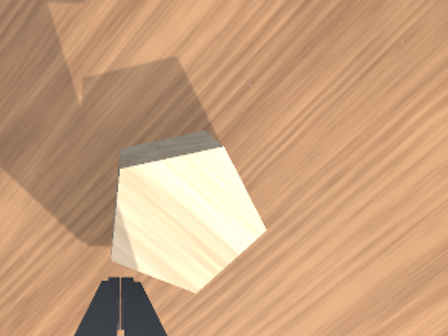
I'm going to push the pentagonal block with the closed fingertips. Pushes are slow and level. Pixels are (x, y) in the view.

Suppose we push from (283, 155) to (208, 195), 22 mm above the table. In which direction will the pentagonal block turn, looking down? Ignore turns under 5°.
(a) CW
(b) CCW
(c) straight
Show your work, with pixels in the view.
In the view, it goes mostly left.
The center of mass is at (177, 207).
The push's line passes through the center of mass.
Pushing left, through the center of mass, slides it with almost no turn.
Answer: c
